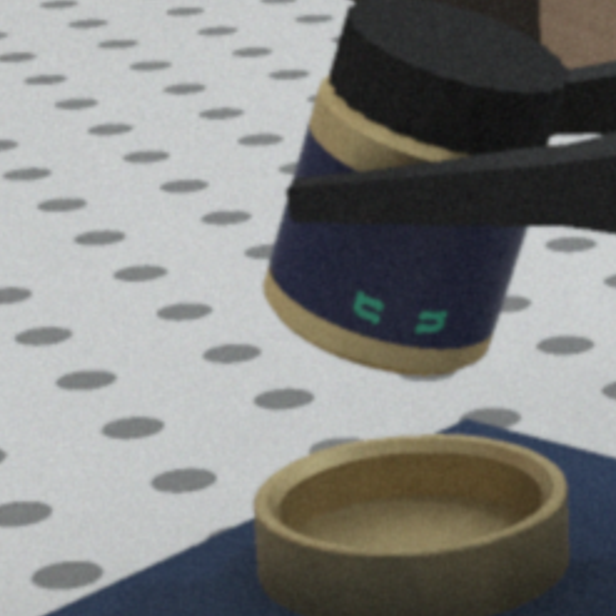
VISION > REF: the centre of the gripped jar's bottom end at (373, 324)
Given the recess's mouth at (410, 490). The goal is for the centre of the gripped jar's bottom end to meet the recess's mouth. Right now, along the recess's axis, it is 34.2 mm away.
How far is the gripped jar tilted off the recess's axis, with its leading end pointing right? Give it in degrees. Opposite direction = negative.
-18
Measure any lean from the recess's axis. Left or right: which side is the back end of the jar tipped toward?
Right
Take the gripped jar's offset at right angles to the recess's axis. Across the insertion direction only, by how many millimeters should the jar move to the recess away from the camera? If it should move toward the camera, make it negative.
+5.9 mm
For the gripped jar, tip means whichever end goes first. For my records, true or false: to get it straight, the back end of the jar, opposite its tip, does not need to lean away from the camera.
False
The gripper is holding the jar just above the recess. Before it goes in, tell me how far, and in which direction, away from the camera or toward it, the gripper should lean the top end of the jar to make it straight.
6 degrees, away from the camera
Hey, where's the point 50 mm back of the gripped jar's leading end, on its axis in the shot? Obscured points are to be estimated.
(453, 62)
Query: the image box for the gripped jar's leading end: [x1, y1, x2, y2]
[271, 274, 475, 375]
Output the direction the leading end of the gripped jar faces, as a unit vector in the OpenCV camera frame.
[-0.31, 0.87, 0.38]
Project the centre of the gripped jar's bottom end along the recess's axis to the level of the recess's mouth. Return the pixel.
(384, 505)
